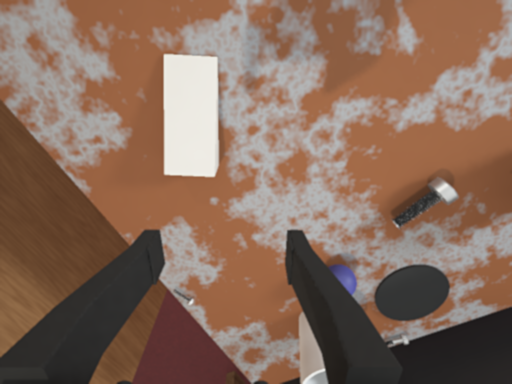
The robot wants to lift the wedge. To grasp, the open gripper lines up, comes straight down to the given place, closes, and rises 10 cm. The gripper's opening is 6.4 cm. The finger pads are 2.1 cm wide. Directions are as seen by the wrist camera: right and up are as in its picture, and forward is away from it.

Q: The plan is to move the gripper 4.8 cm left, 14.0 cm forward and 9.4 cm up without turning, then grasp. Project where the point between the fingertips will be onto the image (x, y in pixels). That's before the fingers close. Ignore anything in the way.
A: (192, 128)

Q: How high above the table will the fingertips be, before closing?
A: 0.9 cm

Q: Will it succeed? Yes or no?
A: Yes
